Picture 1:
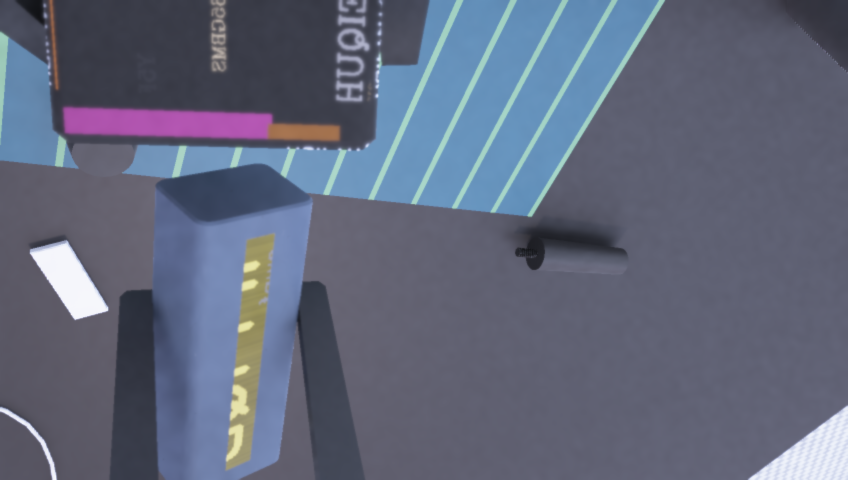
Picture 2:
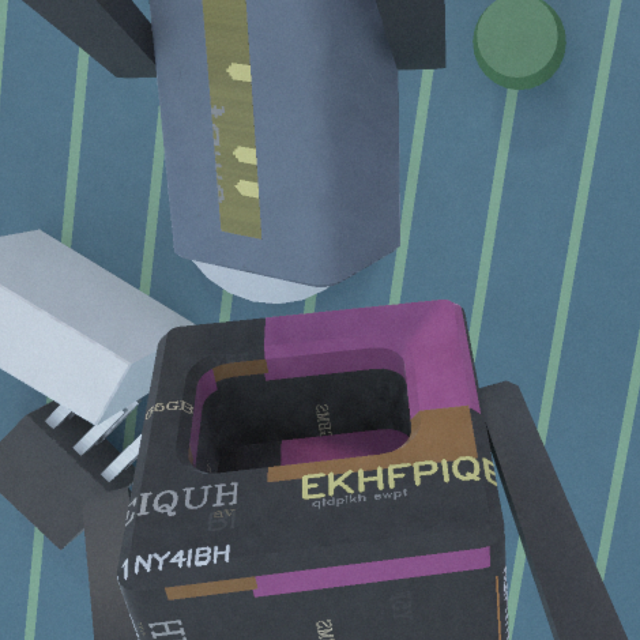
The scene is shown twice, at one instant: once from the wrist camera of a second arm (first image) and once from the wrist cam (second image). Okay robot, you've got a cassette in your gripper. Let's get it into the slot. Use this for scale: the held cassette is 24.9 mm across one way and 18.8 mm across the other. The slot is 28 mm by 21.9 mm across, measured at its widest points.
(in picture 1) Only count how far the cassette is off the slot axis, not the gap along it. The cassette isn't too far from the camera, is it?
Yes, it is.
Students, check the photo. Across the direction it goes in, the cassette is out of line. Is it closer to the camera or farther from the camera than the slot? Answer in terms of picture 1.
Farther
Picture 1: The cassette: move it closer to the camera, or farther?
Closer
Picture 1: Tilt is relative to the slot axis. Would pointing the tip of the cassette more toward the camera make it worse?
Yes
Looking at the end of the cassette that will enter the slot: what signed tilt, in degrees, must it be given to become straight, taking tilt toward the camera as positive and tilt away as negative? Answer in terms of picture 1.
-13°
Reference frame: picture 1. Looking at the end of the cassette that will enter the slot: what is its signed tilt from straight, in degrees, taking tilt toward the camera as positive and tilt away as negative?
13°
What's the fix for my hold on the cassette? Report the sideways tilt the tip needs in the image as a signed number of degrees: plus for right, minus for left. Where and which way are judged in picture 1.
-4°
